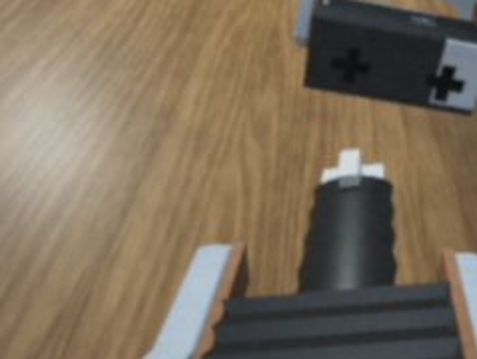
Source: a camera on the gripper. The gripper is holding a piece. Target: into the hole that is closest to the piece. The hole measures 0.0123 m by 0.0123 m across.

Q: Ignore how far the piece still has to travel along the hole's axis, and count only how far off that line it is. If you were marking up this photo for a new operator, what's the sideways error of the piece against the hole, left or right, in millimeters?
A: Right, 3.1 mm
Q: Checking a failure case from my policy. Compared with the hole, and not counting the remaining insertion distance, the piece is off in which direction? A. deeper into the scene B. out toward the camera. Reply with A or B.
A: B
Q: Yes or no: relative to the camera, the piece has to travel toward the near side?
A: No
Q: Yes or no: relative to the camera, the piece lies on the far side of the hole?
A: No
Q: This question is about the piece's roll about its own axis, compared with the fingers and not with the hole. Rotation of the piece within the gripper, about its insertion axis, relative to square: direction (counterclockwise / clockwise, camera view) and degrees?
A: counterclockwise, 11°
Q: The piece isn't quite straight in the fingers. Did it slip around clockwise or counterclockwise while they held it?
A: It slipped around counterclockwise, 11 degrees.
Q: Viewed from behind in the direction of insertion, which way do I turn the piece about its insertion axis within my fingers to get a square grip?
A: Clockwise
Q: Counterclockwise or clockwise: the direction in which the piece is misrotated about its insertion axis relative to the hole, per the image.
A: counterclockwise
